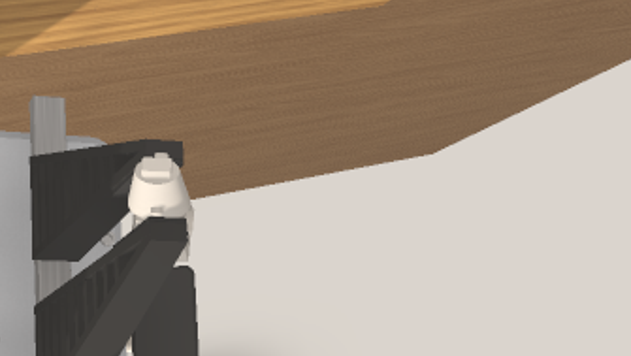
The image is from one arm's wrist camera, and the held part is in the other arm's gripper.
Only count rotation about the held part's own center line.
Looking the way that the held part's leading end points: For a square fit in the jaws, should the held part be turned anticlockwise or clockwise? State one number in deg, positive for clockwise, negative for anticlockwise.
8
